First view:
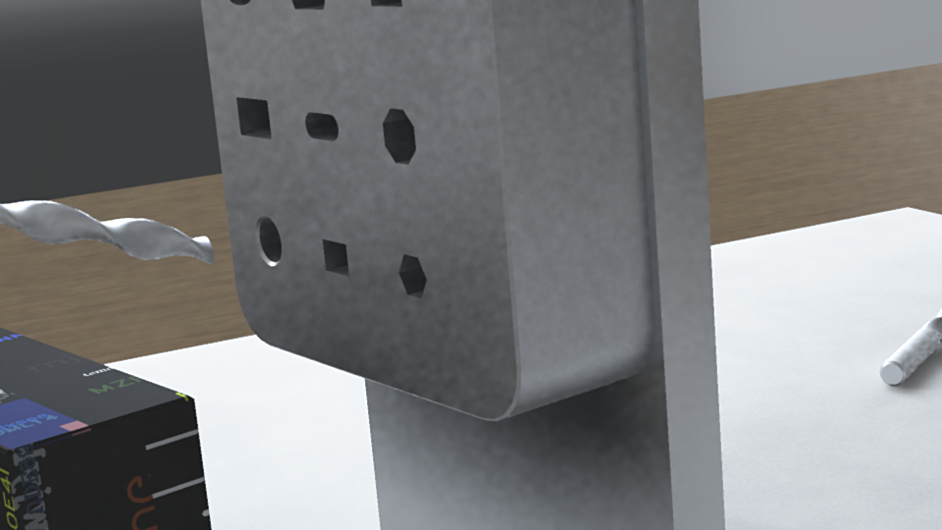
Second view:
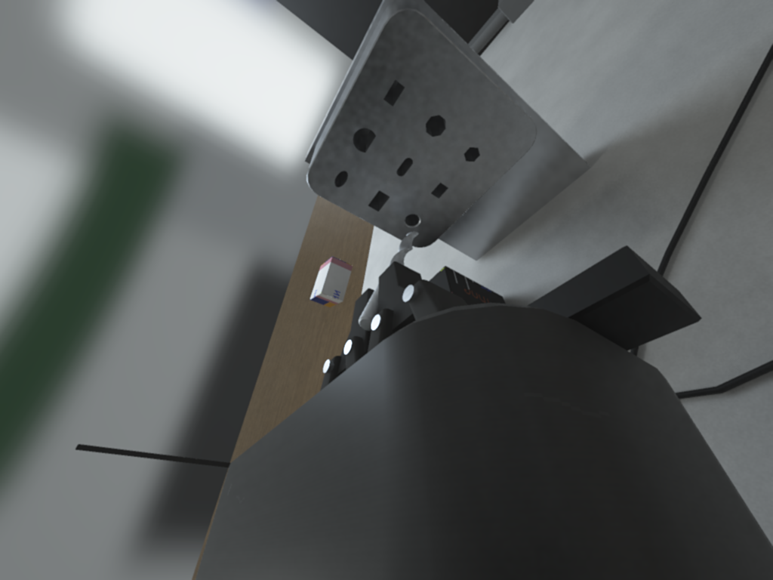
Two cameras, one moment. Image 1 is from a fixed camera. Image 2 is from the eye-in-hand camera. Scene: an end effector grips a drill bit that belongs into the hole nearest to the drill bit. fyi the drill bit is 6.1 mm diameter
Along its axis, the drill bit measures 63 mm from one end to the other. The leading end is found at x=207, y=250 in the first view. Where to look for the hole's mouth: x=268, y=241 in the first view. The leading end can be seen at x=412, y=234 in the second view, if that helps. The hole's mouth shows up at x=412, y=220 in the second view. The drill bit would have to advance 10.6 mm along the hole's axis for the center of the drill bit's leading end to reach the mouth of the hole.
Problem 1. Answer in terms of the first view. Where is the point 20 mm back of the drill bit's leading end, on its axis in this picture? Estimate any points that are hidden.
x=87, y=229
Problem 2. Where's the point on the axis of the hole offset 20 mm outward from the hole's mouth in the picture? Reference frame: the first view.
x=153, y=267
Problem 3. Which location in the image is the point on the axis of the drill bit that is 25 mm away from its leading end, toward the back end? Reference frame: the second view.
x=398, y=261
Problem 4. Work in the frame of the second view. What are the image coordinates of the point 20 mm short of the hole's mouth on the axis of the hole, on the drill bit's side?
x=415, y=248
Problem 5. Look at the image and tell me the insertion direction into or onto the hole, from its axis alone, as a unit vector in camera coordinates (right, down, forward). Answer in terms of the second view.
[-0.01, -0.75, 0.66]
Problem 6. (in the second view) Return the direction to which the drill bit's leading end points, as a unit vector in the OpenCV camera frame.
[0.29, -0.58, 0.77]
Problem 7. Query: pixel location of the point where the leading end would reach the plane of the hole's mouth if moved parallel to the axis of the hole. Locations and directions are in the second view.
x=411, y=220
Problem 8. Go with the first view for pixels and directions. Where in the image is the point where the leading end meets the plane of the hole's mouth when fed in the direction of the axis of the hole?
x=267, y=236
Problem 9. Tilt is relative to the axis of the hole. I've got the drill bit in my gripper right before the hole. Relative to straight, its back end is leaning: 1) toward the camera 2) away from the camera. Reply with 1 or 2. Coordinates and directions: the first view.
1
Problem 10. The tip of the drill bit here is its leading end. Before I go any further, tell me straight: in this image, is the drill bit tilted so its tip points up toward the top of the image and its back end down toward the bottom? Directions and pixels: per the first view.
No
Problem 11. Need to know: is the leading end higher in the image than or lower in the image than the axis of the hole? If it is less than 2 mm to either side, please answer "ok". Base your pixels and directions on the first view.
ok
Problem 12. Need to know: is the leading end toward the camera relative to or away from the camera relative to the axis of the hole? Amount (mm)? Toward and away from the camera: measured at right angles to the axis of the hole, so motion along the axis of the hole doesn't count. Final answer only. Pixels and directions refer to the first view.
away, 0.1 mm
